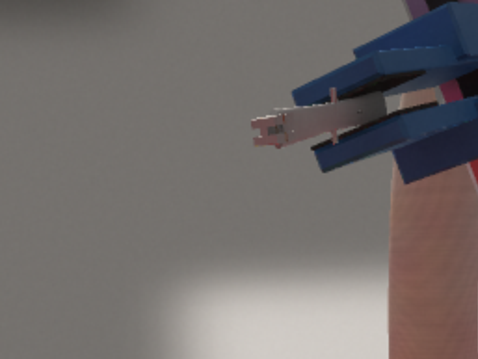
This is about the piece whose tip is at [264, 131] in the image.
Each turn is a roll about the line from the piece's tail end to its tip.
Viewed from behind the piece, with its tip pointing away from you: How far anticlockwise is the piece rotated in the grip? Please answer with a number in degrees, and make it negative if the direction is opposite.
15
